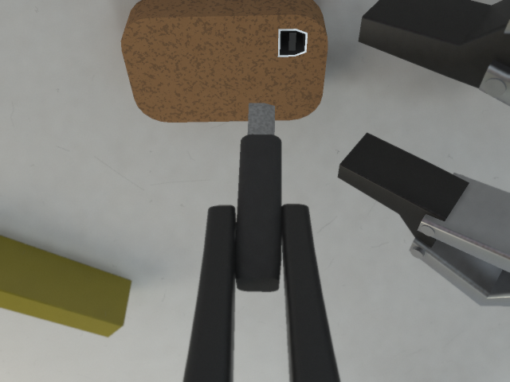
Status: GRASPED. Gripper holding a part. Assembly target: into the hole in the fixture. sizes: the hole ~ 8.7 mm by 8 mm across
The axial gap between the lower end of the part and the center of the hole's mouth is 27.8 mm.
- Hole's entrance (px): (292, 42)
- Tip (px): (262, 111)
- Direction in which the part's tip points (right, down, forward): [0.03, -0.87, 0.50]
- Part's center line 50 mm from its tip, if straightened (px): (266, 258)
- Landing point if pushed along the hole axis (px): (260, 56)
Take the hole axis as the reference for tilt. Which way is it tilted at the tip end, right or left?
right
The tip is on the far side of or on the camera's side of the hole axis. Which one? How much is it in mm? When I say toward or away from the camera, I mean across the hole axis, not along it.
Far side, 4.0 mm
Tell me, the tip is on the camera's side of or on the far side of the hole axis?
Far side
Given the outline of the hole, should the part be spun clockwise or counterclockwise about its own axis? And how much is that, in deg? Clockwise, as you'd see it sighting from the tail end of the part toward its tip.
0 deg
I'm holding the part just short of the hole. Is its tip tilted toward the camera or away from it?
Toward the camera.
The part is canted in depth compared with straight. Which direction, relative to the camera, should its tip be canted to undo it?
Away from the camera
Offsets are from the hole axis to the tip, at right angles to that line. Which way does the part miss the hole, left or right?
left
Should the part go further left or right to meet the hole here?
right
